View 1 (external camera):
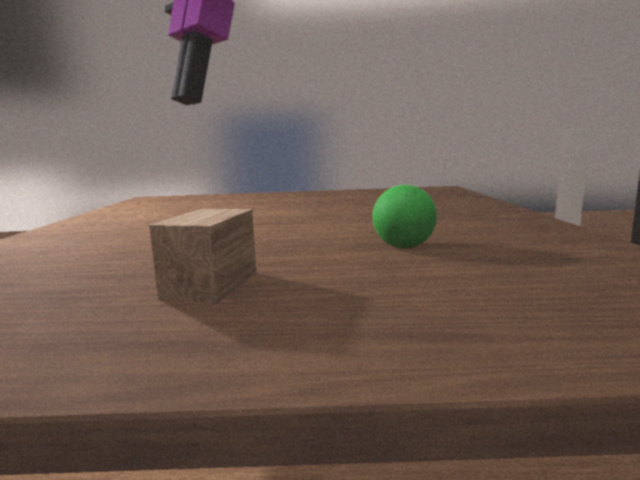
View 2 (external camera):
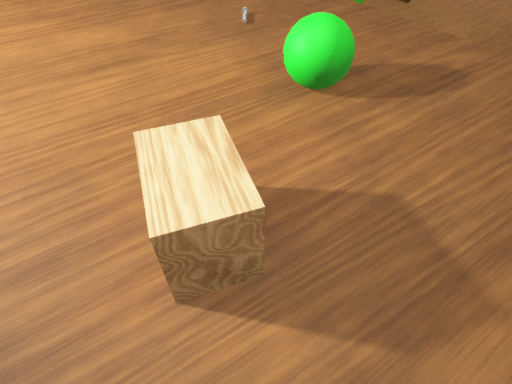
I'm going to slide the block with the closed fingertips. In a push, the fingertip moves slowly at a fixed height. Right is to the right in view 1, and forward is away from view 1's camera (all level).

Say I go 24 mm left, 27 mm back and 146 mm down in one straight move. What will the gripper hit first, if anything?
The block
